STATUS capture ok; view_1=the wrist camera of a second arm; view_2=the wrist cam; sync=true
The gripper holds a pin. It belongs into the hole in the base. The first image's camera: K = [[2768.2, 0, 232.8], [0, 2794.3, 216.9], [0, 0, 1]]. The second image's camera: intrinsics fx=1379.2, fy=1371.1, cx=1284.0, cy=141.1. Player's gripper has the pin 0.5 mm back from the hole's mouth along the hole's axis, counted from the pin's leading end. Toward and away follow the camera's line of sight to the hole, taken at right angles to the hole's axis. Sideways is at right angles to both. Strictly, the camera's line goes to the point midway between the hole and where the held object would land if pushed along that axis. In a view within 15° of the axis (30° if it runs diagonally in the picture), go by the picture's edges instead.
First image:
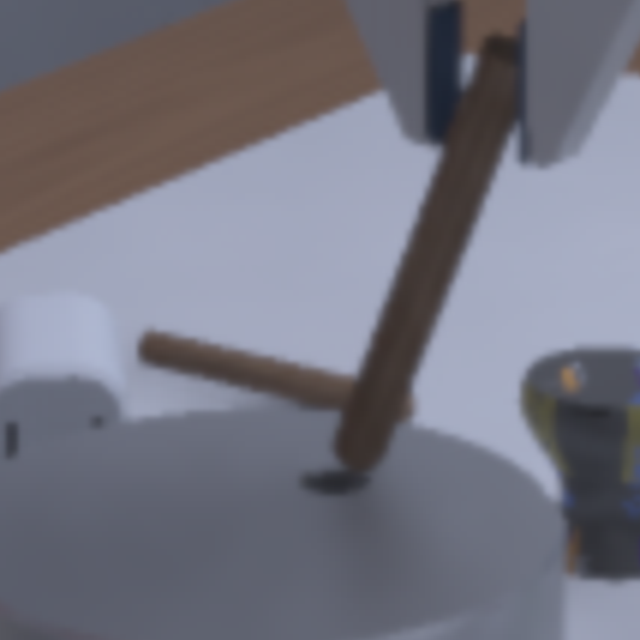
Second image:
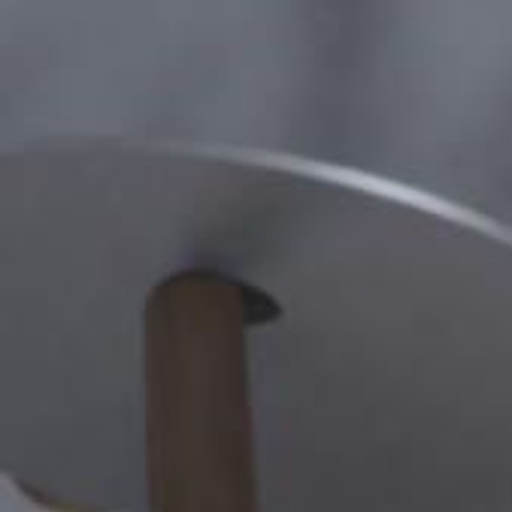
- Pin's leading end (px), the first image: [352, 465]
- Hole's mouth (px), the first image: [333, 480]
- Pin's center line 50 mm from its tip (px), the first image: [489, 109]
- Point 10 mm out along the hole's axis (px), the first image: [333, 399]
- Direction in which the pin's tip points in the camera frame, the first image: [-0.28, 0.81, 0.52]
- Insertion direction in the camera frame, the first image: [0.02, 0.96, 0.29]
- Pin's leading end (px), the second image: [192, 280]
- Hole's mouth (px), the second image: [225, 304]
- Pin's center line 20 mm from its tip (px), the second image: [202, 474]
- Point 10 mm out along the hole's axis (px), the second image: [174, 403]
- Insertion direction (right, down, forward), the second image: [-0.09, -0.74, 0.66]
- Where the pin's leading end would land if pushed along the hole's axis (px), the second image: [194, 276]
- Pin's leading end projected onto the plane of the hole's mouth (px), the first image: [352, 468]
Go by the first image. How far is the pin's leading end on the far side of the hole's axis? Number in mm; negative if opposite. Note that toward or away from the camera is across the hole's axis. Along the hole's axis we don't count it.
4
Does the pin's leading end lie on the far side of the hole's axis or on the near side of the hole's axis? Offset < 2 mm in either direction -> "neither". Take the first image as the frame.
Far side
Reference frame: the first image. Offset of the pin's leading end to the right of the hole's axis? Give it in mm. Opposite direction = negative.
2
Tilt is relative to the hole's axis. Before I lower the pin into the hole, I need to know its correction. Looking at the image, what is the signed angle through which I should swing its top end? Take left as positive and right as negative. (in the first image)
18°
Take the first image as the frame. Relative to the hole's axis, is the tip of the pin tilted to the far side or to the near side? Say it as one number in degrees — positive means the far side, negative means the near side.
16
